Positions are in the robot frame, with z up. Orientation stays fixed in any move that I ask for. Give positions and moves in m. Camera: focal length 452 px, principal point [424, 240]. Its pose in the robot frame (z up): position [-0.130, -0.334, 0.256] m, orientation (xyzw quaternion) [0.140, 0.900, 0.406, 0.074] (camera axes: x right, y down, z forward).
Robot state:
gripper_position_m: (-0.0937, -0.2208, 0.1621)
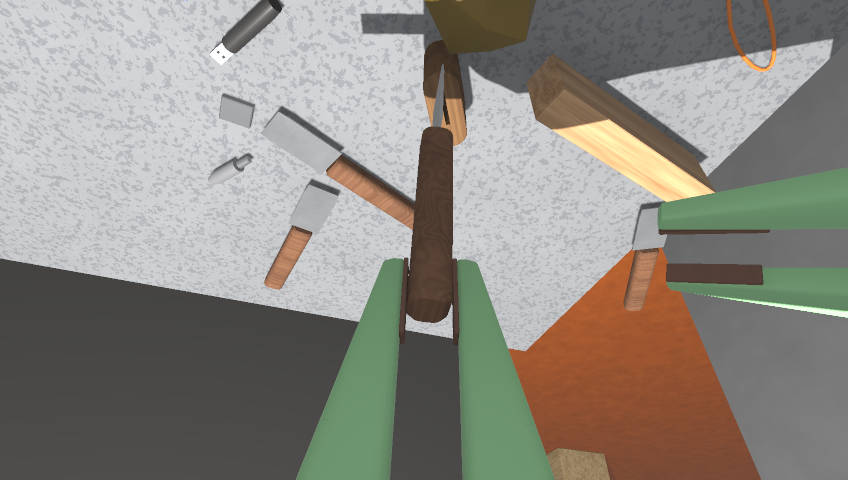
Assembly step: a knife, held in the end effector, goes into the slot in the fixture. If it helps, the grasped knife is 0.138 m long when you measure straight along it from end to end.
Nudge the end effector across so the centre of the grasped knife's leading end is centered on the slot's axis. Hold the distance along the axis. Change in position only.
(0.0014, 0.0149, 0.0000)

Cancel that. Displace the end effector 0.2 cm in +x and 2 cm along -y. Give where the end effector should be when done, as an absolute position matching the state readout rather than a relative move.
(-0.0917, -0.2408, 0.1621)
